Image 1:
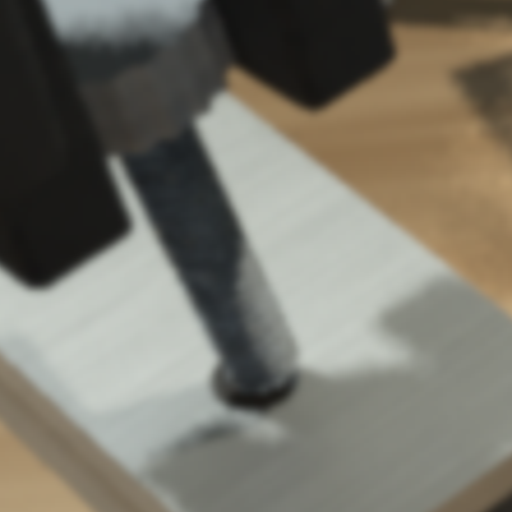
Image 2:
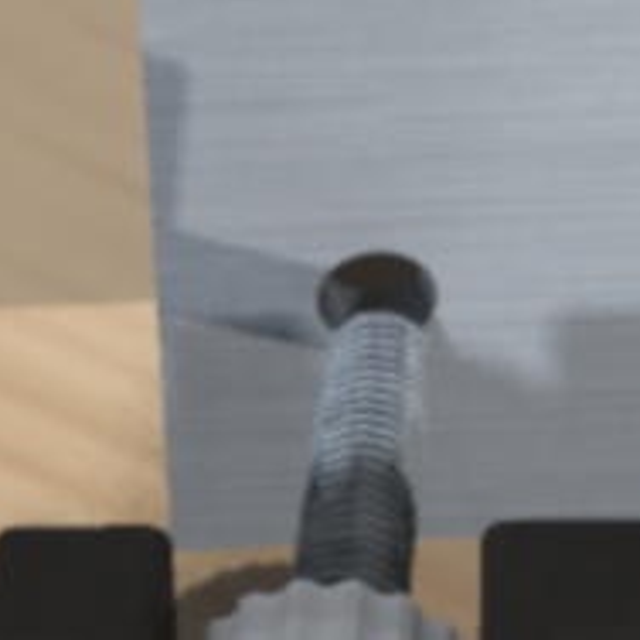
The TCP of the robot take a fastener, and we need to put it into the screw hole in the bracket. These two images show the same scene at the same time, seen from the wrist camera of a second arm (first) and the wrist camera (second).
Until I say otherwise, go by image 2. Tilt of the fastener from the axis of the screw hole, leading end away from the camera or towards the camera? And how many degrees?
9° away
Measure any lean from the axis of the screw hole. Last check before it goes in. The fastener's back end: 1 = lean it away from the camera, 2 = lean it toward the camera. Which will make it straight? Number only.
1
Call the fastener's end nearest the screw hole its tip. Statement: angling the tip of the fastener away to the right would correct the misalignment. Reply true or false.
false
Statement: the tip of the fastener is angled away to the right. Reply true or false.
true
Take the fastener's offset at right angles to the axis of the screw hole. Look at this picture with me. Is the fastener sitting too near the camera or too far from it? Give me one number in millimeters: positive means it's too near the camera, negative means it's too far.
-2 mm
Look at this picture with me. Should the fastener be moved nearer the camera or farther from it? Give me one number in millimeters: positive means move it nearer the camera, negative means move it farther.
+2 mm
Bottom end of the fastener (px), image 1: (263,364)
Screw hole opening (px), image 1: (255,378)
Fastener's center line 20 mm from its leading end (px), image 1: (168,167)
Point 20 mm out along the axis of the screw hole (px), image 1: (215,188)
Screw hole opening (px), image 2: (377,298)
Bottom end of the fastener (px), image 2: (380,355)
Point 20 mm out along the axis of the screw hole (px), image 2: (394,580)
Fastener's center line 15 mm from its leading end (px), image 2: (357,532)
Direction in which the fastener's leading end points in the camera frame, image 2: [0.04, -0.34, 0.94]
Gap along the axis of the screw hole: 3 mm
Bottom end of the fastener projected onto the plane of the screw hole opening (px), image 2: (378,319)
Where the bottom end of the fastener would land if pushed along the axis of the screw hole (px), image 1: (268,388)
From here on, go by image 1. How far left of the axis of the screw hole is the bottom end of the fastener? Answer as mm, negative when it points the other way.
-1
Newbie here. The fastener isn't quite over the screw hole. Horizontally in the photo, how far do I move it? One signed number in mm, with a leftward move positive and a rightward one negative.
+1 mm
